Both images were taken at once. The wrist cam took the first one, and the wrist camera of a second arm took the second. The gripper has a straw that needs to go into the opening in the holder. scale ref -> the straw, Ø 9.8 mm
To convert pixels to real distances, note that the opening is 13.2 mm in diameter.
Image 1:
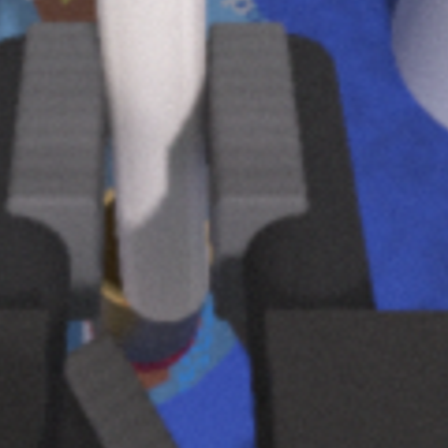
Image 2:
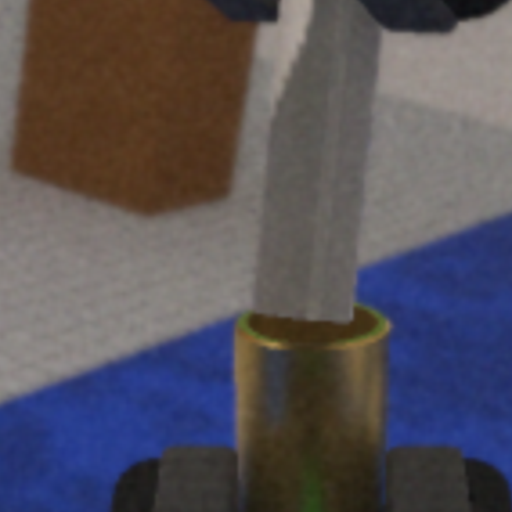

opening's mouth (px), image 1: (146, 241)
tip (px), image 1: (165, 283)
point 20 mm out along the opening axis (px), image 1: (147, 188)
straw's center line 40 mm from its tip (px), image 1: (154, 69)
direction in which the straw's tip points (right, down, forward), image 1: [0.04, 0.66, 0.75]
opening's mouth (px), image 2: (312, 321)
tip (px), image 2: (301, 315)
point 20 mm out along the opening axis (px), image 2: (312, 120)
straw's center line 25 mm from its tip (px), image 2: (328, 48)
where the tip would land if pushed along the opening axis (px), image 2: (301, 340)
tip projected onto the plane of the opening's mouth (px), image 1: (165, 288)

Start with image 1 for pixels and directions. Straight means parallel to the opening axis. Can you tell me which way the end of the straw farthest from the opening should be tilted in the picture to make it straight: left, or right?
Right

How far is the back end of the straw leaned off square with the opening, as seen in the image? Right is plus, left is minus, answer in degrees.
-3°

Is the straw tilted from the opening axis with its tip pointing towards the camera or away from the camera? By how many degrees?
towards, 15 degrees

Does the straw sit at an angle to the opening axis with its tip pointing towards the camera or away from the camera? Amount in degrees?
towards, 15 degrees

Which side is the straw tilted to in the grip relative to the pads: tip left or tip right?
right

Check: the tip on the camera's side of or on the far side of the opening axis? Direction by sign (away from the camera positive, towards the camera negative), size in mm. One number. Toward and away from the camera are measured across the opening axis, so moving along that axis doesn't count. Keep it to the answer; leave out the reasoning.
-5

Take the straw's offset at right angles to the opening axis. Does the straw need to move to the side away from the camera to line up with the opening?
Yes

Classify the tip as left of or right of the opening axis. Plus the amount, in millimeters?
right, 2 mm

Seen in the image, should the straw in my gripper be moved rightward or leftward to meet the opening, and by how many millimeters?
Leftward, 2 mm
